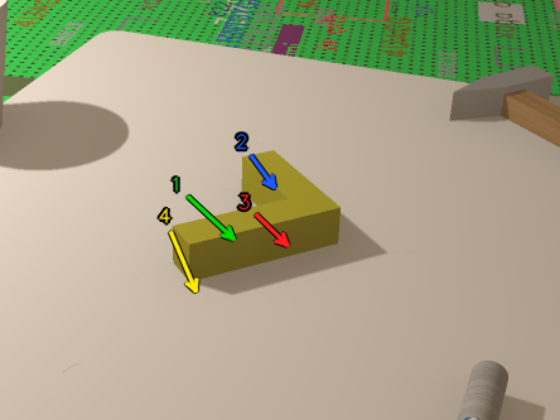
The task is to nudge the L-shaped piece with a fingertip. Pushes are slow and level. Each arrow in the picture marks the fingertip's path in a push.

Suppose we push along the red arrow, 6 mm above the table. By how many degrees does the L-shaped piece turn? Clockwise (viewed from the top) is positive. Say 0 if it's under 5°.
0
